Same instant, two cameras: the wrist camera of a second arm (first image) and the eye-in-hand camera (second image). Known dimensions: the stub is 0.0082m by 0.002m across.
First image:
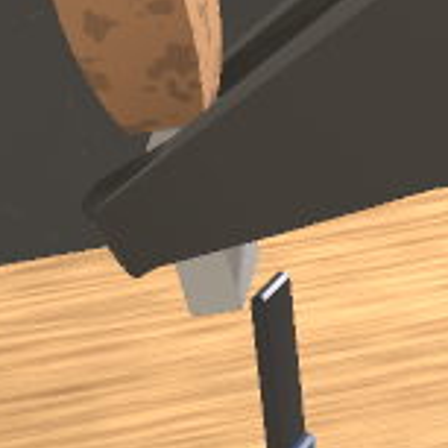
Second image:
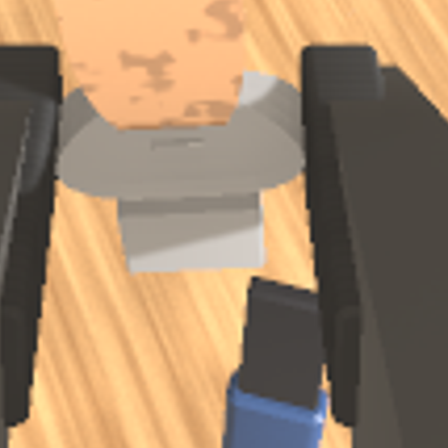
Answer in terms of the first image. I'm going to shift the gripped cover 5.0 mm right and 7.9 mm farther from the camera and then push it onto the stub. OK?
Not yet. Swing the gripped cover's upper end 9 deg right and 5 deg farther from the camera, pivoting on its bottom. Turn it 14 deg clockwise, as seen from its upper end. Then make that move, and push it straight on.

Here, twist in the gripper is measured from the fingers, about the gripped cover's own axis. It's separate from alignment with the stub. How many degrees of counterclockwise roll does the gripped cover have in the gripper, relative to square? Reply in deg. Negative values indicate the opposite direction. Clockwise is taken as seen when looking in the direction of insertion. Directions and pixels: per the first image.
0

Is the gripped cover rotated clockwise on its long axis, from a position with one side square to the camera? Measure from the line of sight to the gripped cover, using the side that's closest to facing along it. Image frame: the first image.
Yes
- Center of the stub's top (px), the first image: (269, 283)
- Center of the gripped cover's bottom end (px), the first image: (226, 286)
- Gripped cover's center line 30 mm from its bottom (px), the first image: (154, 46)
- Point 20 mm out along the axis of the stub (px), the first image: (252, 125)
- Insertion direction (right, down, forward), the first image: [0.12, 0.92, 0.37]
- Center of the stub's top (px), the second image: (292, 293)
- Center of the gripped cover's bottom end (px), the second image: (196, 241)
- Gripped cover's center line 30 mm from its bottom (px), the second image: (163, 23)
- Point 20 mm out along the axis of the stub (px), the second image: (308, 185)
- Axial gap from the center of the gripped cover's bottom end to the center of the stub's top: 3.7 mm
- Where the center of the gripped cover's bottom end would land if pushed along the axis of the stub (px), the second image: (195, 260)
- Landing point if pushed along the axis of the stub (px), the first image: (230, 315)

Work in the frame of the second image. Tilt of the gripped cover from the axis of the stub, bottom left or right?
Right

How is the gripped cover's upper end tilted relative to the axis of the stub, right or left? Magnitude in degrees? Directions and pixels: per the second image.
Left, 7 deg
